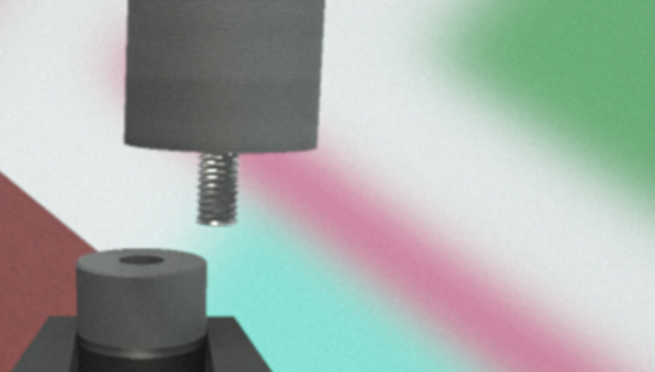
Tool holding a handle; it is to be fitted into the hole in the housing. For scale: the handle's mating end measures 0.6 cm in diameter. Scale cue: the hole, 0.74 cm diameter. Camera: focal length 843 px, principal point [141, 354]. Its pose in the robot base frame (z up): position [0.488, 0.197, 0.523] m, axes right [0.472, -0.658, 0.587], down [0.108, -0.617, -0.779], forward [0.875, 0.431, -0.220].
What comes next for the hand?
Move the handle 1.08 cm to the left and 1.62 cm further from the camera. Then slide it straight in.
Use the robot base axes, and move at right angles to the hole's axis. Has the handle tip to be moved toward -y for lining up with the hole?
No
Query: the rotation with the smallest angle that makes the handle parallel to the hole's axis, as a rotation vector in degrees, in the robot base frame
[-1, 0, 0]
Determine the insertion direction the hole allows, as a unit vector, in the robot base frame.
[0.38, -0.45, -0.81]
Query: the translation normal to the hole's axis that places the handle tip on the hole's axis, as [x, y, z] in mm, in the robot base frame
[8.5, 16.7, -5.4]
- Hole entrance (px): [141, 260]
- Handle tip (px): [216, 223]
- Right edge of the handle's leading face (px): [237, 223]
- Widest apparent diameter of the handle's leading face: 42 px
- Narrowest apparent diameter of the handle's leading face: 7 px
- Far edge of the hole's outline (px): [142, 255]
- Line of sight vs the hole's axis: 78°
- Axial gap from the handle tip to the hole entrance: 0.86 cm
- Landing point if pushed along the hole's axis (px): [214, 284]
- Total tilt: 1°
